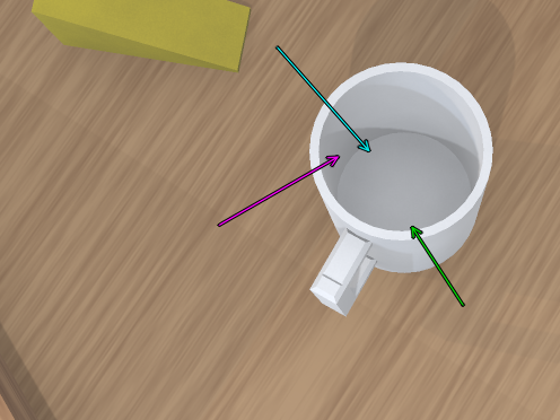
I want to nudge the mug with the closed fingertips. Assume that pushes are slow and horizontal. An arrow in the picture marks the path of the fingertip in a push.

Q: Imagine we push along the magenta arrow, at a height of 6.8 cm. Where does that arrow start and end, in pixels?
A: From (219, 225) to (337, 157)

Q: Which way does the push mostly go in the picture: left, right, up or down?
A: right

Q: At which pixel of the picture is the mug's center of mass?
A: (396, 193)

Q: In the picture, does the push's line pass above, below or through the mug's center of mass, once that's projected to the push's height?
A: Above it

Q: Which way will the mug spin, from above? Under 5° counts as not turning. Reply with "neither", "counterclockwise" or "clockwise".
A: clockwise
